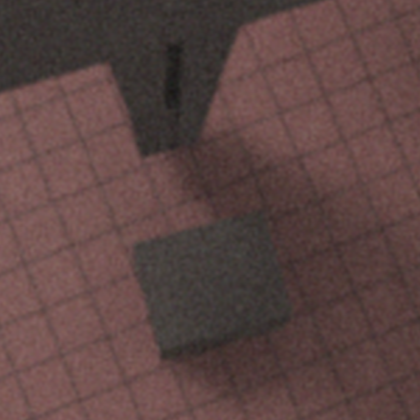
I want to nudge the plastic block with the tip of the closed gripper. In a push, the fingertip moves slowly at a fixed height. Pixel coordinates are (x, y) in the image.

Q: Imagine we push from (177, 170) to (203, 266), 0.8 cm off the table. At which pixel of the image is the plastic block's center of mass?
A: (210, 287)

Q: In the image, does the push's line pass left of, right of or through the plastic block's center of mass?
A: Through it

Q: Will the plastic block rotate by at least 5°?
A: No
